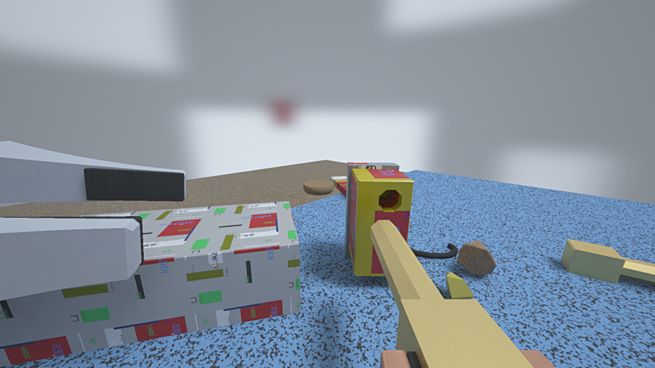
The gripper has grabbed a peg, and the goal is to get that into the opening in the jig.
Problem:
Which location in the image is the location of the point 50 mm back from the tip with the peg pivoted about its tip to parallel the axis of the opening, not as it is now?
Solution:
[413, 290]
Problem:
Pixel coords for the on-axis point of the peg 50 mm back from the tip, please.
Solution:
[413, 290]
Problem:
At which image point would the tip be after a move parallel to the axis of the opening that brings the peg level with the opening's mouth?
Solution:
[374, 214]
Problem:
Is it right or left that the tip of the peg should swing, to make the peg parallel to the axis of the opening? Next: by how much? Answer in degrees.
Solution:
0°
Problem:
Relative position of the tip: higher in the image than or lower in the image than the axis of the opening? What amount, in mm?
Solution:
lower, 10.5 mm
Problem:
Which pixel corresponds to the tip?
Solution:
[382, 231]
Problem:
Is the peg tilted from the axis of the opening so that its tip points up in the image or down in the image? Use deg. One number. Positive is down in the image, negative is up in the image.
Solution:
0
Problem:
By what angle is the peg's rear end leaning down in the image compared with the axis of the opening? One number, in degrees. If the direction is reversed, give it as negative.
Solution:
0
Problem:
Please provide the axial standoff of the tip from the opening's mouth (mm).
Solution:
25.8 mm
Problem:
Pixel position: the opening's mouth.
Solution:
[390, 200]
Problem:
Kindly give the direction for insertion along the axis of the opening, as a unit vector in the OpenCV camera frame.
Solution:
[0.00, -0.25, 0.97]
